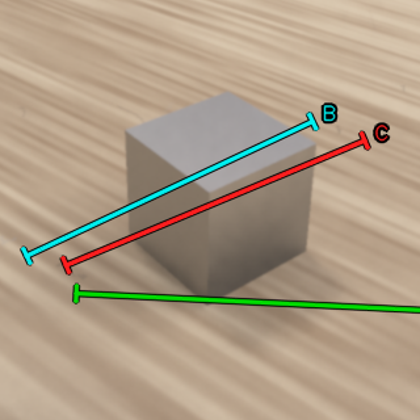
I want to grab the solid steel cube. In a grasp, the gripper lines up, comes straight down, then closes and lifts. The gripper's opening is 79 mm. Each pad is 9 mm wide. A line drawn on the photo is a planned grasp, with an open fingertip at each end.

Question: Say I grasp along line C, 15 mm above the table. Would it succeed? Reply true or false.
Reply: true
